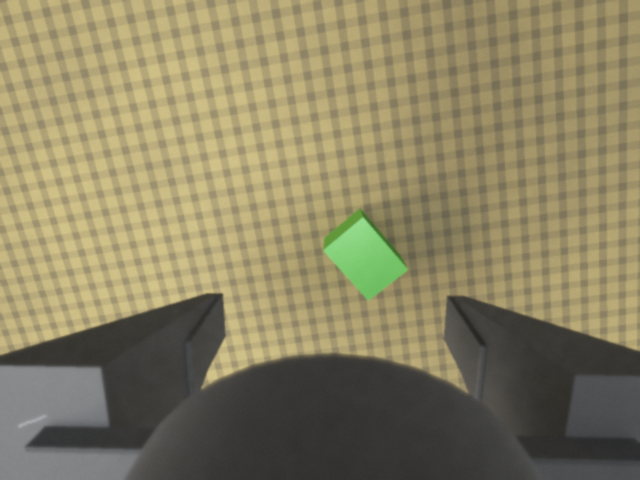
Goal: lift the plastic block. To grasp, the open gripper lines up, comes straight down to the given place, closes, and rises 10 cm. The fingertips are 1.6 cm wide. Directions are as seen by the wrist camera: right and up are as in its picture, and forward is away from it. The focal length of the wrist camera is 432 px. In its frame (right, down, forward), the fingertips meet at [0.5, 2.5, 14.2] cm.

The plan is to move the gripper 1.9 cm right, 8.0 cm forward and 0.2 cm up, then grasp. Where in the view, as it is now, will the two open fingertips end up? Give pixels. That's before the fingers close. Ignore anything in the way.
[295, 284] and [436, 286]

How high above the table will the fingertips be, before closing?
1.3 cm

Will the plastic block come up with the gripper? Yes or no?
No
